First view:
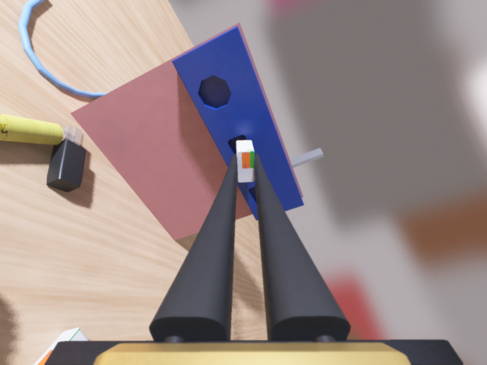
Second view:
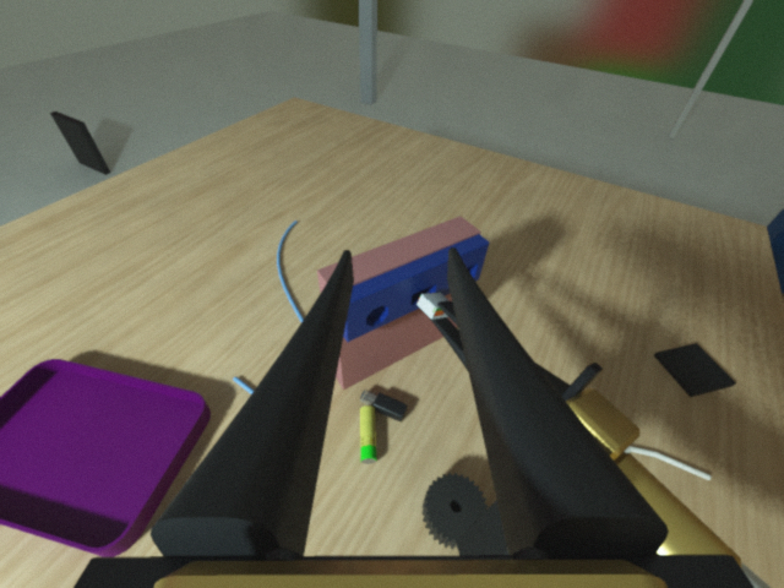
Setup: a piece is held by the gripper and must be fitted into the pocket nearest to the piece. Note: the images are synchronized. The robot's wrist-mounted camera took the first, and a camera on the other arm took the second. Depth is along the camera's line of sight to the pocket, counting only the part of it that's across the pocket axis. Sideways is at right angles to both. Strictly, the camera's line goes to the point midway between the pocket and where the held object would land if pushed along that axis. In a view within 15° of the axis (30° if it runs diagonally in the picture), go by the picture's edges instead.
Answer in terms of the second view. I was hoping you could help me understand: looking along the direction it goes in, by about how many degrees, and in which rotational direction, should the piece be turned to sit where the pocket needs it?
22° counterclockwise
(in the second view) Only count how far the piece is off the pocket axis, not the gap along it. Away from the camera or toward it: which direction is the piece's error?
Toward the camera.
